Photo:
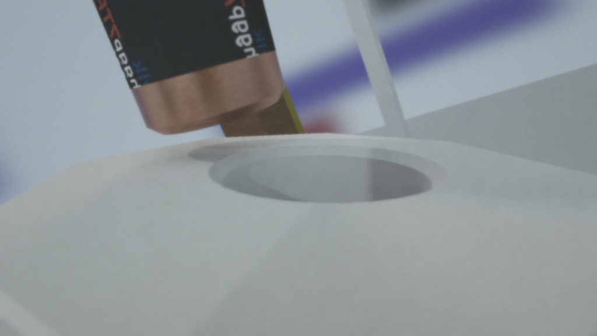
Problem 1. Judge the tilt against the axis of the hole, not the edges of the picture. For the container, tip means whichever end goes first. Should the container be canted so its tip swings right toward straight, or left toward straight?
Left
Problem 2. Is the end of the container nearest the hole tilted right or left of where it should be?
right
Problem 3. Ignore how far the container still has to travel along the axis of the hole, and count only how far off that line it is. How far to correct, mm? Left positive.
-19.5 mm
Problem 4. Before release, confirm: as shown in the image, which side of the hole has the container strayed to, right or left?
Left
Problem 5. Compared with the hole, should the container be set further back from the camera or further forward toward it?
Further forward
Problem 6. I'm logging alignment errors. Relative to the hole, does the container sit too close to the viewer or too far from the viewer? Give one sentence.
It sits too far from the viewer.
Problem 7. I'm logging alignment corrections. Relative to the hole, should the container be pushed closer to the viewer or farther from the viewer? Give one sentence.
It should be pushed closer to the viewer.
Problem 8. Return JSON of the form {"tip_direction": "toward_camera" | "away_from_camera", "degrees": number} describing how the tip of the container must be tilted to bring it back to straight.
{"tip_direction": "toward_camera", "degrees": 5}
